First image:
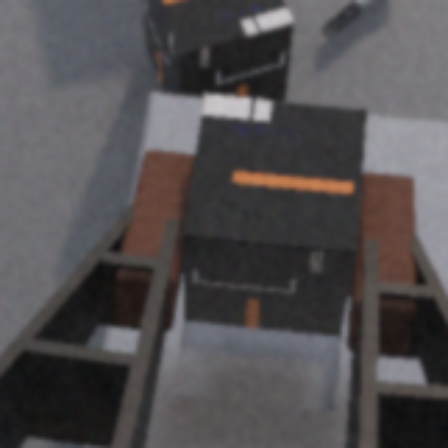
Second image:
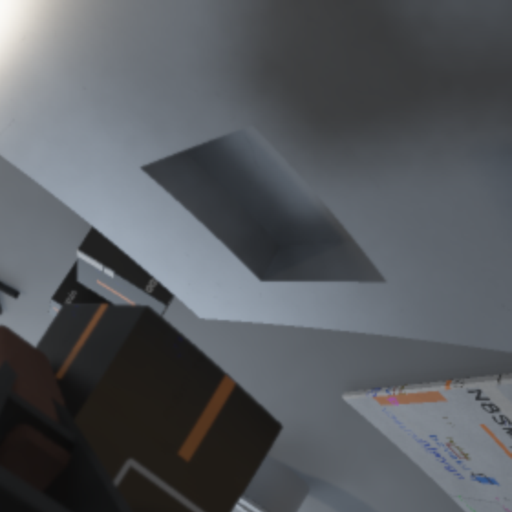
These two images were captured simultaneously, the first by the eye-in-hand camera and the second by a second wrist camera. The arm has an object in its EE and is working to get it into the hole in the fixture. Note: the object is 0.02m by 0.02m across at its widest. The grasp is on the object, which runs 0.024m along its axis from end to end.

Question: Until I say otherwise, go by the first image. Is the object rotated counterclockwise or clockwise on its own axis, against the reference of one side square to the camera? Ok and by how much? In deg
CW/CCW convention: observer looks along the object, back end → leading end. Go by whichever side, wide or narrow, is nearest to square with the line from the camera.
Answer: Clockwise, 1°
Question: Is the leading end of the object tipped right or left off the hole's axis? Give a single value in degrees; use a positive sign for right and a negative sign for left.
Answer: 1
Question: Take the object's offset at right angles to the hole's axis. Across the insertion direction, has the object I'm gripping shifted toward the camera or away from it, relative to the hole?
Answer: It has shifted away from the camera.
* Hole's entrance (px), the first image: (262, 331)
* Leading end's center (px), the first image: (270, 262)
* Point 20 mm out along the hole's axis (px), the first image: (269, 268)
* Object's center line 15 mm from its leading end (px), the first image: (275, 206)
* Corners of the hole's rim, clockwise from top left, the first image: (194, 253), (347, 269), (335, 411), (172, 393)
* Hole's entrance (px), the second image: (258, 217)
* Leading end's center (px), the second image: (169, 358)
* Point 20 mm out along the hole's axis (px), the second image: (172, 363)
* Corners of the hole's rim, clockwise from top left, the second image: (139, 167), (252, 125), (387, 282), (260, 281)
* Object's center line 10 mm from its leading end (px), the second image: (119, 437)
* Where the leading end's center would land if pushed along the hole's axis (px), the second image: (252, 218)
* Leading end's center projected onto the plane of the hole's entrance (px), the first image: (263, 323)
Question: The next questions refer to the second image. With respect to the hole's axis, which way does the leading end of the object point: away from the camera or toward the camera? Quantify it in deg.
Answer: 0°
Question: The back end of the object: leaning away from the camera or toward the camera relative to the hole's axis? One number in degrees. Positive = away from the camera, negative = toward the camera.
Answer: 0
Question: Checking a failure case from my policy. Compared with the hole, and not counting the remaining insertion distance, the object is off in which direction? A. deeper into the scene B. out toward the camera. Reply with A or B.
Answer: A
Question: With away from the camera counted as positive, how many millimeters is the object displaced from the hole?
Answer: 1.1 mm
